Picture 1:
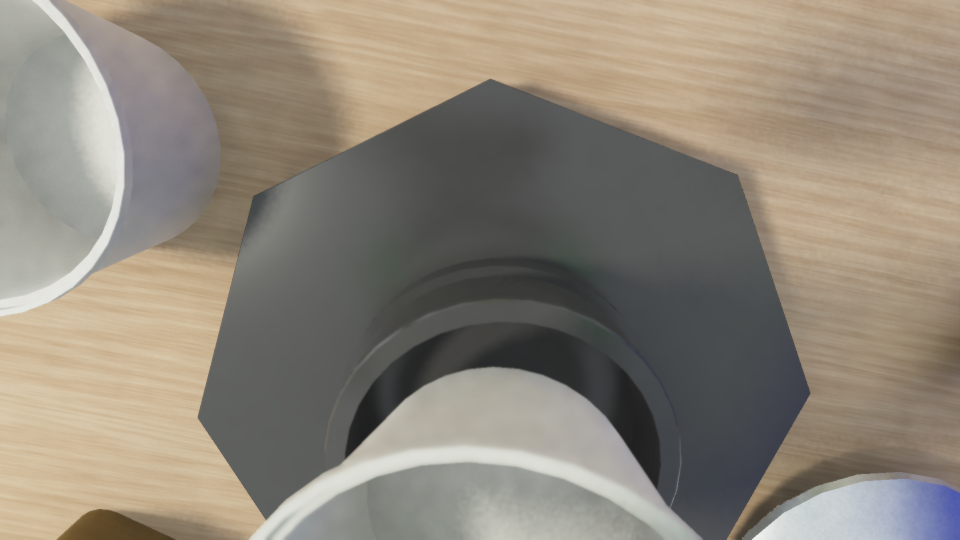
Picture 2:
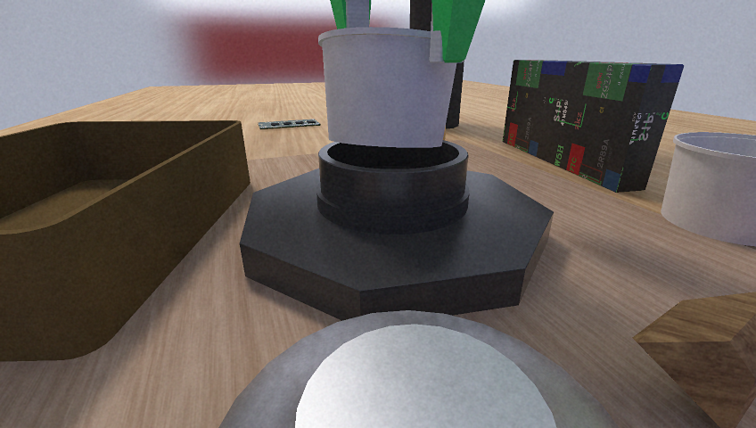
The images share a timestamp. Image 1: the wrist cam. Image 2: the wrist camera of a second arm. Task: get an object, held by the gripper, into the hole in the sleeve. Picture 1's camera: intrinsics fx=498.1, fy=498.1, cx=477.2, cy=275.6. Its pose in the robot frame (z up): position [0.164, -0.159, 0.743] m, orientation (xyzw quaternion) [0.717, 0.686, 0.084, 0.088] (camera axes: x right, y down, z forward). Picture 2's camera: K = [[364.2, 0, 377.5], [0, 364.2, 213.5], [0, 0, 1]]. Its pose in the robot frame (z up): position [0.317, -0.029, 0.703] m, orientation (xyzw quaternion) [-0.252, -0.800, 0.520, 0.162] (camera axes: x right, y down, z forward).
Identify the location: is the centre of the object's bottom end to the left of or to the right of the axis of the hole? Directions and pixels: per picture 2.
Left
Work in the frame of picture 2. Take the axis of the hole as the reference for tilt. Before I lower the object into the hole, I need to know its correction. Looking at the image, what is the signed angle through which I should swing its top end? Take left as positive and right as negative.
3°
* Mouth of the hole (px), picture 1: (502, 471)
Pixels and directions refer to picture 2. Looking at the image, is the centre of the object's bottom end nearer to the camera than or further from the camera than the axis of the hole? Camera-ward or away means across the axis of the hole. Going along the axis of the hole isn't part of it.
Nearer
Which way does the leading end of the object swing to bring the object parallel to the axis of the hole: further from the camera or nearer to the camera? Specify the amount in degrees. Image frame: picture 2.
Further, 8°
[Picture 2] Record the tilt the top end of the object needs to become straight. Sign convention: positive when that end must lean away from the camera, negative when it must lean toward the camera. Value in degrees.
-8°
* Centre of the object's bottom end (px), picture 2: (385, 141)
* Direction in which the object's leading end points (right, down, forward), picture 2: [-0.05, 0.96, 0.27]
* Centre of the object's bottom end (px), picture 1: (498, 501)
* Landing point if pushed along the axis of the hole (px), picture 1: (497, 486)
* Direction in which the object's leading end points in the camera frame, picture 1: [0.09, -0.12, 0.99]
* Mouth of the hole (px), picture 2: (392, 150)
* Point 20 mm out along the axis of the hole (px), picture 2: (393, 103)
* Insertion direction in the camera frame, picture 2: [0.00, 0.91, 0.41]
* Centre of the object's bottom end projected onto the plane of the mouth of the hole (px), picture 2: (385, 150)
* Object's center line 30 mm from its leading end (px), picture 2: (389, 68)
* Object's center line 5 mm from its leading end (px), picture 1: (496, 518)
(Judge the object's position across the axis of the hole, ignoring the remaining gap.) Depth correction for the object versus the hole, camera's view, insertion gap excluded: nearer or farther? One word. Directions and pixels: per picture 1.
nearer
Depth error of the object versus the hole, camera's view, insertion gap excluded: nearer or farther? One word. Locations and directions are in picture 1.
farther
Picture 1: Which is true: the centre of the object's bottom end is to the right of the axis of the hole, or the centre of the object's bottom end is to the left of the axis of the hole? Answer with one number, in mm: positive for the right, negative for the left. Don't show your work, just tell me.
-1.2
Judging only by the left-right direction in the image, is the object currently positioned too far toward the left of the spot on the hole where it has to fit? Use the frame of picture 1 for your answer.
Yes
